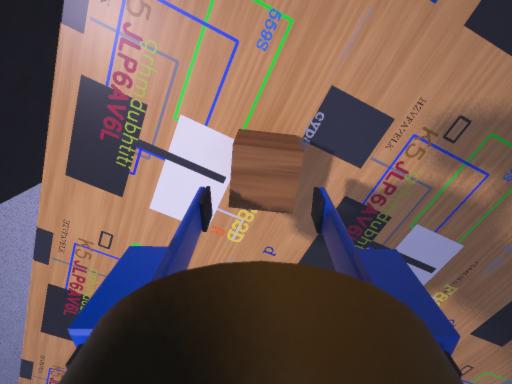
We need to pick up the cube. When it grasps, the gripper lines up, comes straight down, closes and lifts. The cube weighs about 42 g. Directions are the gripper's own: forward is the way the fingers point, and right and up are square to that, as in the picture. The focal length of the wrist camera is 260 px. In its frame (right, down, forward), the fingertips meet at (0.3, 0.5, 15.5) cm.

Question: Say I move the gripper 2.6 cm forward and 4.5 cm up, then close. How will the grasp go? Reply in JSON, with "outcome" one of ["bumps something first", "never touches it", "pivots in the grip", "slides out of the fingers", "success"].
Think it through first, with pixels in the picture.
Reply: Open fingertips: (213, 115) and (311, 115)
Their height above the table: 2.2 cm
Way in: clear.
Between the pads: nothing. They close 0.3 cm to the side of it.
Answer: {"outcome": "never touches it"}

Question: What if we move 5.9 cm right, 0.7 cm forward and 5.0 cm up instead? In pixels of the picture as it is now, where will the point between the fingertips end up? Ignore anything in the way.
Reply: (373, 112)

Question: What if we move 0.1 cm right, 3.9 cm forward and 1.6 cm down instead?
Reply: (263, 195)

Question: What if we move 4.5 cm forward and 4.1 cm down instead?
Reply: (261, 219)

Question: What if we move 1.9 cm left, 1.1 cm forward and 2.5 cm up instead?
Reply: (230, 154)
